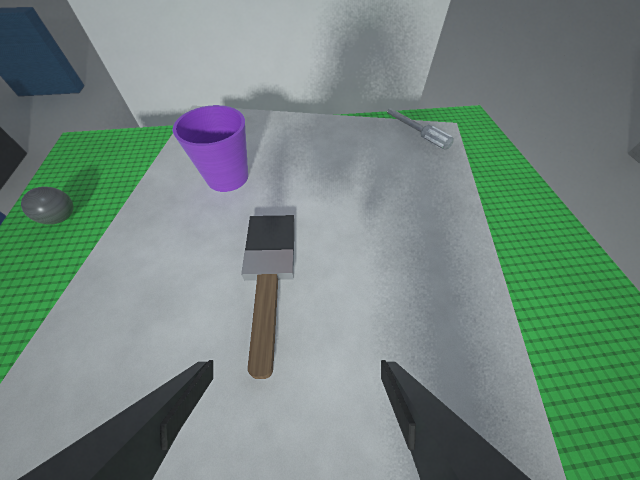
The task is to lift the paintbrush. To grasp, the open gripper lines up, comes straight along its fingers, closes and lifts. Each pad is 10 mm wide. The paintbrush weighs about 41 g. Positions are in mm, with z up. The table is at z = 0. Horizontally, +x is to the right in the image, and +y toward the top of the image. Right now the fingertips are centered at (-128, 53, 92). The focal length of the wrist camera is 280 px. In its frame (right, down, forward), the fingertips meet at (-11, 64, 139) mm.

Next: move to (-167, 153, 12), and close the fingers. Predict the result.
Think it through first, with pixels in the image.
Open fingertips: (221, 269) and (310, 270)
Their height above the table: 12 mm
Way in: clear.
The fingers overlap it by 4 mm from their tips.
Width at the pads: 46 mm
Once gripped, the pads press on it head-on.
Weight: about 41 g
Center of mass: (268, 270)
The pads can hold that.
Answer: It's held firmly, and lifts cleanly.

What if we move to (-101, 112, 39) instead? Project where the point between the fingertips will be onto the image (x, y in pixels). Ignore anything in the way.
(340, 300)

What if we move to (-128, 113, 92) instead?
(302, 263)
